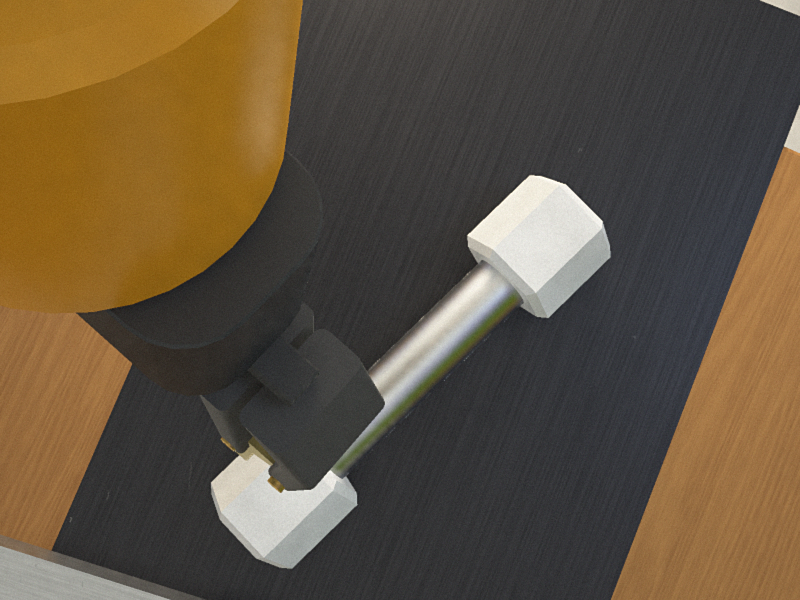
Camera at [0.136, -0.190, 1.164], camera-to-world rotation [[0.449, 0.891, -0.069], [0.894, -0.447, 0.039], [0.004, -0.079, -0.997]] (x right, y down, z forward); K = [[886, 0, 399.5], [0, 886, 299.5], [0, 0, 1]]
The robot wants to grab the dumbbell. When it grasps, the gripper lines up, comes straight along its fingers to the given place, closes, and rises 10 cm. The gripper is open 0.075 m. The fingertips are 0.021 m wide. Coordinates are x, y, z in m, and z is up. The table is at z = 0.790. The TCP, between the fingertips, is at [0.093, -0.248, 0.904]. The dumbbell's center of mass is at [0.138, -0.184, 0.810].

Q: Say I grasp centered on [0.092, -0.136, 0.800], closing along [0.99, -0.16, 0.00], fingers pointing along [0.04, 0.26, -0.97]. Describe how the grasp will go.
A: A finger hits the dumbbell on the way in.
